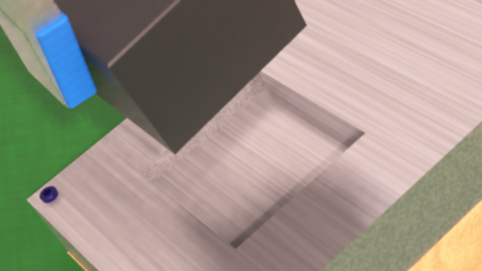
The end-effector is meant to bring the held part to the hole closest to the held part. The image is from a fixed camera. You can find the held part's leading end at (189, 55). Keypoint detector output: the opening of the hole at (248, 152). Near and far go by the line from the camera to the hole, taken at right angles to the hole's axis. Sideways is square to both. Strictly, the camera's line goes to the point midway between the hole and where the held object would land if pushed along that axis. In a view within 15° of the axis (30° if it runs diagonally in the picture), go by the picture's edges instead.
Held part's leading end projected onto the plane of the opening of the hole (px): (232, 140)

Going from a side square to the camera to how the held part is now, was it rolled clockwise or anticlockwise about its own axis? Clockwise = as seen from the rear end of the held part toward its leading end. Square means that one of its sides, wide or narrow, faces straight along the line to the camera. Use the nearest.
Anticlockwise

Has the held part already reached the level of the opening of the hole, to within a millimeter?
No

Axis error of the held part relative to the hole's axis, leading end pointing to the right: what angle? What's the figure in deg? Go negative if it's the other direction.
5
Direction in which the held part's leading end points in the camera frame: [0.35, 0.53, 0.77]
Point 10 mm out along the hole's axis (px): (235, 127)
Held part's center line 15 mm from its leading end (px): (162, 15)

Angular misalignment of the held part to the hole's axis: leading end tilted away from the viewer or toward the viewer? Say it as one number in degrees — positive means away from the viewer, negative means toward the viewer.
4

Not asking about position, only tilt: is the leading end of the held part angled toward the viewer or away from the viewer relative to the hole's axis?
Away
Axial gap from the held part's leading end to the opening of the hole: 33 mm

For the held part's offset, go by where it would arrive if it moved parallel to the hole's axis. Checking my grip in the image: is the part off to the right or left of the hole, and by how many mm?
Left, 2 mm

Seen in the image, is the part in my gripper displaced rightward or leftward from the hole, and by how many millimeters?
Leftward, 2 mm

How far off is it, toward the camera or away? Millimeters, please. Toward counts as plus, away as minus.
-7 mm

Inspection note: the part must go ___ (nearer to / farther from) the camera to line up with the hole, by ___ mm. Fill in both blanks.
Nearer to, 7 mm
